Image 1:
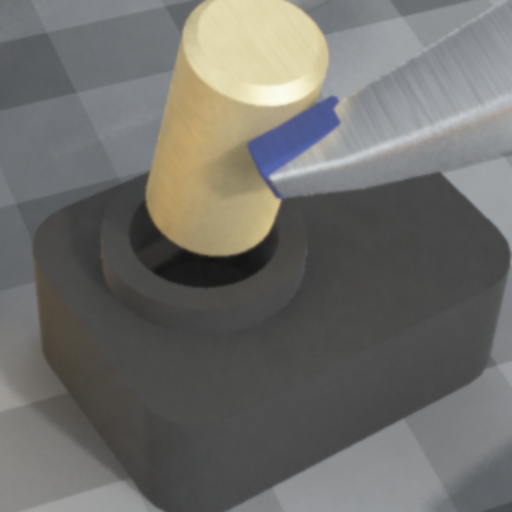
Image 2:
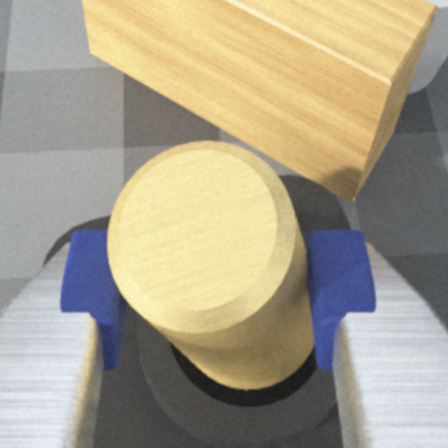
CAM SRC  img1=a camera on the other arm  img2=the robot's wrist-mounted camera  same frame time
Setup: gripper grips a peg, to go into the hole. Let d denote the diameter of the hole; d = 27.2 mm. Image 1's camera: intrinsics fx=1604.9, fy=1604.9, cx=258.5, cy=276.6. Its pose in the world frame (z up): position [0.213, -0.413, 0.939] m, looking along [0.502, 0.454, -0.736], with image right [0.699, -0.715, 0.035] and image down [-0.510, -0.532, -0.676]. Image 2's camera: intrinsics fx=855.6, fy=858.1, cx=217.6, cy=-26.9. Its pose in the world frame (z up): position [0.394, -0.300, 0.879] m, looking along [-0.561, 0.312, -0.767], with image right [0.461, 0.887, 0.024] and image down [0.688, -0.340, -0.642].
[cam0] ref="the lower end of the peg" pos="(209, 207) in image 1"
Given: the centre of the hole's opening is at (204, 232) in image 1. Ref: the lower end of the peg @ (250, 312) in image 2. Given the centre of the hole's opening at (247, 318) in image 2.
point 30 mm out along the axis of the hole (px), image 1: (206, 106)
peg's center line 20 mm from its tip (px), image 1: (229, 138)
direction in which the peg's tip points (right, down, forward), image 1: [-0.19, 0.54, 0.82]
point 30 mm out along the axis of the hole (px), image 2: (258, 247)
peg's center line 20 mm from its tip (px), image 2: (230, 280)
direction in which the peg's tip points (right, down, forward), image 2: [0.17, 0.55, 0.82]
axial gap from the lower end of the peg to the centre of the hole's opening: 5.7 mm
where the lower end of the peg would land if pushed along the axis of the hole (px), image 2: (248, 324)
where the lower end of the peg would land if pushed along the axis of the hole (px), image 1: (208, 230)
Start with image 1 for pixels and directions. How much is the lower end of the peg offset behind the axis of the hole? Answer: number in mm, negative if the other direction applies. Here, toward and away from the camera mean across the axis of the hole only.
0.5
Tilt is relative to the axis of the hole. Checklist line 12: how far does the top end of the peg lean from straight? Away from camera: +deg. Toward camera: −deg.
-9°
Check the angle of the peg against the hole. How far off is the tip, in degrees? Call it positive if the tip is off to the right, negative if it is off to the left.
-9°
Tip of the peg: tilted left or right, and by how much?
Left by 9°
